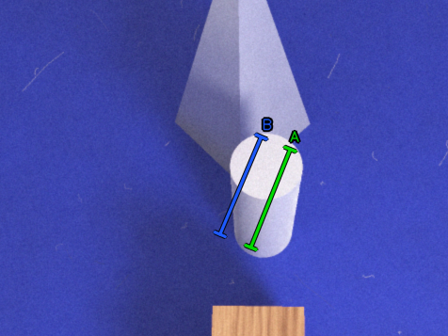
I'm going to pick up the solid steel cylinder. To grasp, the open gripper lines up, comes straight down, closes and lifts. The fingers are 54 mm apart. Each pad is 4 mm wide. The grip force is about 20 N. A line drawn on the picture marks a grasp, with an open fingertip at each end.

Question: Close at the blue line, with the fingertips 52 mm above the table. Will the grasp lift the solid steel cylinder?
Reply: No
